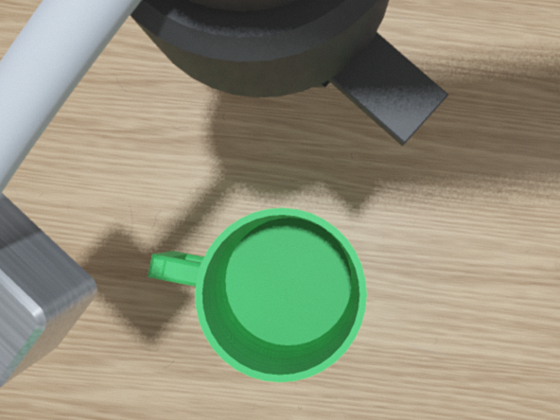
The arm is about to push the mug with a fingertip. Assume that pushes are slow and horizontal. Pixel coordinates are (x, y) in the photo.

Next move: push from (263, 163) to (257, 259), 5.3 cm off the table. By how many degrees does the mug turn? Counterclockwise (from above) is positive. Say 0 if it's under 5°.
8
